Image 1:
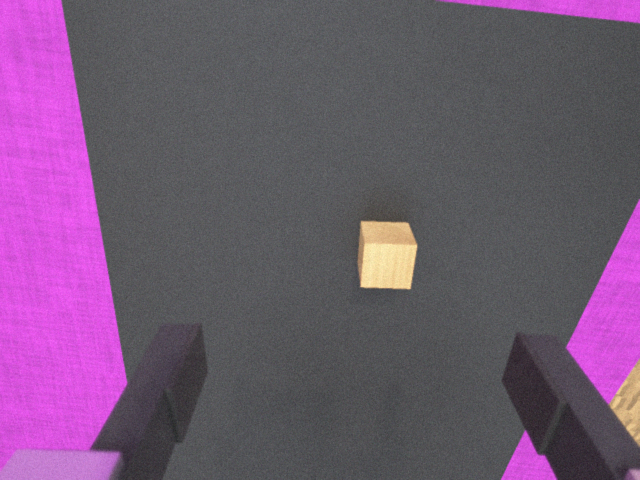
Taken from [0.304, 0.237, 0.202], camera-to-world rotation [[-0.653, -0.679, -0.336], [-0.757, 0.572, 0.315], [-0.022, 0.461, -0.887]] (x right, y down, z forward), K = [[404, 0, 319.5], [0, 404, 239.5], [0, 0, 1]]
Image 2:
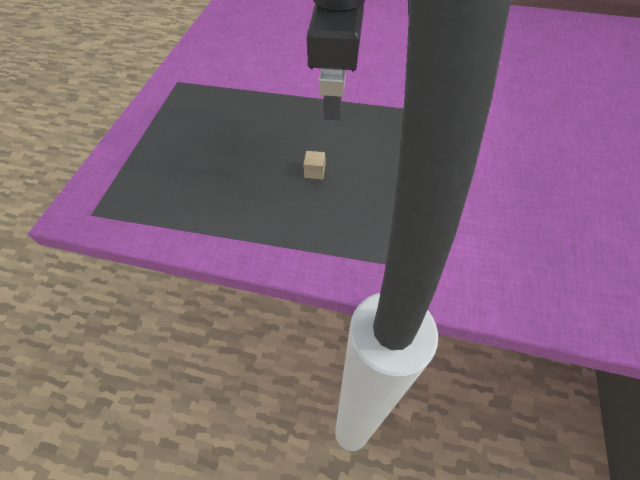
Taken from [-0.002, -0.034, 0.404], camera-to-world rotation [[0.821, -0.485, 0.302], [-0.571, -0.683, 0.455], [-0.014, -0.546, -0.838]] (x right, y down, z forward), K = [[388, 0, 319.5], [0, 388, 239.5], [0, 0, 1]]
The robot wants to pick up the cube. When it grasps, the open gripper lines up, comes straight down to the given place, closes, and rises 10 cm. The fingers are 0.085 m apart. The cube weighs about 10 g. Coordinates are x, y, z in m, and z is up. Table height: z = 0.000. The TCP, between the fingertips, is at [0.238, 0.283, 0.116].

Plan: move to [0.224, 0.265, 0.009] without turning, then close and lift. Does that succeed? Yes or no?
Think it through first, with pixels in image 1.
Open fingertips: [306, 199] and [472, 204]
Their height above the table: 0.009 m
Way in: clear.
Between the pads: nothing. They close 0.006 m to the side of it.
Answer: No

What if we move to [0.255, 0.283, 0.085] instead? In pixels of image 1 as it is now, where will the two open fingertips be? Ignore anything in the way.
[191, 251] and [445, 258]

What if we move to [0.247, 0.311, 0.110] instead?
[127, 358] and [404, 367]
